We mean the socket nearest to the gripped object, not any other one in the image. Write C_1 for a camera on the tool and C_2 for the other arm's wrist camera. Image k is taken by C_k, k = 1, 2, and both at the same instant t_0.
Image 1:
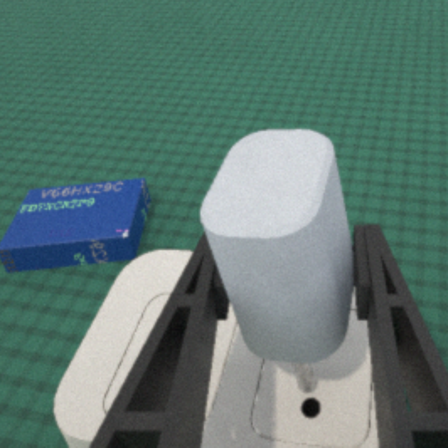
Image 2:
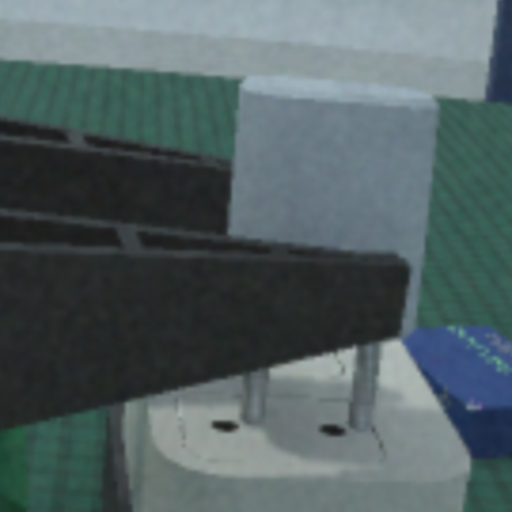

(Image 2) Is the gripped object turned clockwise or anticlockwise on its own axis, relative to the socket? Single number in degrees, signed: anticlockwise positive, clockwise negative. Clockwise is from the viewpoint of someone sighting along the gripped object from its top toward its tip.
-3

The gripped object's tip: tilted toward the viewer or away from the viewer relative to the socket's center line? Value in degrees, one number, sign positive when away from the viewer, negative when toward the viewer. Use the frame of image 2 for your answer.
-6

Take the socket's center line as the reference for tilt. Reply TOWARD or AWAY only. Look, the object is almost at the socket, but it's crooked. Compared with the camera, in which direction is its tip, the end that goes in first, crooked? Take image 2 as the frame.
TOWARD

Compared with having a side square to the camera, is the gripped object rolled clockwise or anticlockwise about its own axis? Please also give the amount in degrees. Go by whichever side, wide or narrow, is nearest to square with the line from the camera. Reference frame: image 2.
9° anticlockwise

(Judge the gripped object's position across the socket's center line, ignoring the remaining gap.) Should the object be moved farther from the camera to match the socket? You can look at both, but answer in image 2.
No

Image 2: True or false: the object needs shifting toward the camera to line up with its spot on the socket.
True

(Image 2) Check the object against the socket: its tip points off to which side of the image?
Right

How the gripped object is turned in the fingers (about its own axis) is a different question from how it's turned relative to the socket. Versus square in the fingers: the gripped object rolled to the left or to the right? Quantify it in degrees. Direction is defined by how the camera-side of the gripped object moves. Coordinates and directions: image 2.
12° left

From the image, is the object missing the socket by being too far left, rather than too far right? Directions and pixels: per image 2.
No
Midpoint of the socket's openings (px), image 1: (316, 367)
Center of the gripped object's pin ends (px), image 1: (314, 347)
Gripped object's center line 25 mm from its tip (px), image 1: (297, 282)
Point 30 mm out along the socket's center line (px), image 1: (308, 286)
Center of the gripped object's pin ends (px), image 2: (305, 424)
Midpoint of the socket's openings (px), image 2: (279, 428)
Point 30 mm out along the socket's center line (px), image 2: (300, 263)
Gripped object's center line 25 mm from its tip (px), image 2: (320, 284)
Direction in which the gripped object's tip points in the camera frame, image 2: [-0.07, 0.97, 0.24]
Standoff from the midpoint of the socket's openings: 0.4 mm
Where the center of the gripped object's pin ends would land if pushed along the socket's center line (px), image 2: (305, 426)
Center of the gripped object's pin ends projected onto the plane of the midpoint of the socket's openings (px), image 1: (315, 348)
